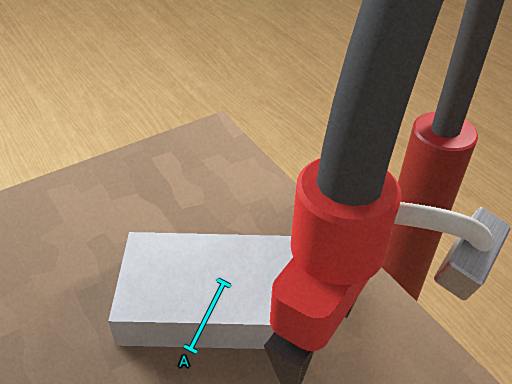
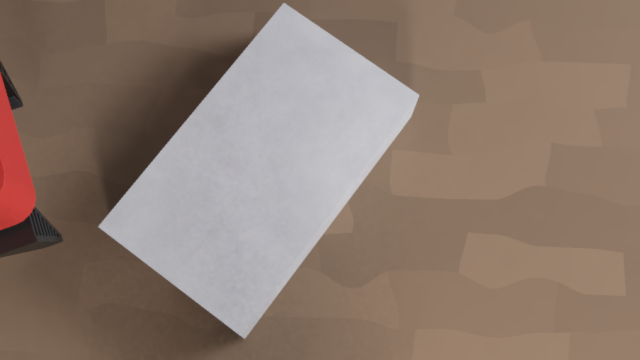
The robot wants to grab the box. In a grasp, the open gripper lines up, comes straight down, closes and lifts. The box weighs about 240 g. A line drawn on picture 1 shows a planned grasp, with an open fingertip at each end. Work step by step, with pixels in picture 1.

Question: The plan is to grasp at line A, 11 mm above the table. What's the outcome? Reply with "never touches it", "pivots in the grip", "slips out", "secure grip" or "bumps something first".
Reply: Open fingertips: (190, 349) and (223, 282)
Way in: a finger hits the box at (218, 262).
Answer: bumps something first
